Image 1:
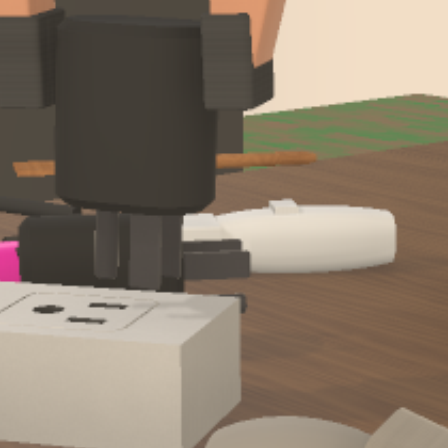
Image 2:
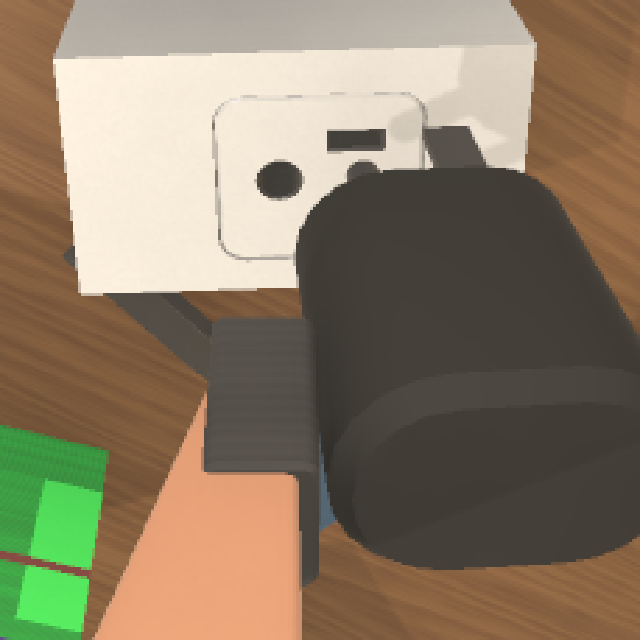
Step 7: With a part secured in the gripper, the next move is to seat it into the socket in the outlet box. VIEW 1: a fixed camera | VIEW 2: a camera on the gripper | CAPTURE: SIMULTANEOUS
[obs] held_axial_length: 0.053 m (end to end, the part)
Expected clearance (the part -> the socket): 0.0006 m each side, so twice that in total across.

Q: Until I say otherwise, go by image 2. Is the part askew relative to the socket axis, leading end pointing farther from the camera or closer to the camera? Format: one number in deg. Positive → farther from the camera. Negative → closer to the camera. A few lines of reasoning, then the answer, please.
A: If it were straight, the part would be seen about 34° from end-on
It's seen about 34° from end-on
Its back end leans 34 - 34 = 0°
Final answer: 0
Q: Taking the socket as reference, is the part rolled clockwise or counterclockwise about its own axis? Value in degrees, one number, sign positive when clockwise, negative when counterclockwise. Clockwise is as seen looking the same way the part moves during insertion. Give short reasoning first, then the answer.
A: Across its leading end, its midline runs from (345, 174) to (463, 169)
Matched to the socket, that would run from (345, 174) to (463, 168)
So it's rolled about 1° clockwise
Final answer: 1
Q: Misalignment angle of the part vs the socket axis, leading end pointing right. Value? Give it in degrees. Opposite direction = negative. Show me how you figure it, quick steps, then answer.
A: Leading end at (404, 171)
50 mm back along its center line: (507, 462)
If it were straight, that would be at (486, 474)
The difference has a component of 23.0 px right
At about 10.95 px/mm, that's 23.0 / 10.95 = 2.1 mm
Its back end leans asin(2.1 / 50) = 2° that way, so its leading end points left
Final answer: -2
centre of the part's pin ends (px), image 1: (132, 280)
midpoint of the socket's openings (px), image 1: (74, 311)
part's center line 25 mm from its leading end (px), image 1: (135, 160)
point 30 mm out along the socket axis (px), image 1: (69, 168)
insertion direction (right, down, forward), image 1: [0.01, 0.95, 0.32]
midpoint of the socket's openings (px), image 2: (320, 179)
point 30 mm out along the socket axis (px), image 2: (338, 323)
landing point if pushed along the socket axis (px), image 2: (398, 147)
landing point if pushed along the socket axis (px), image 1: (133, 309)
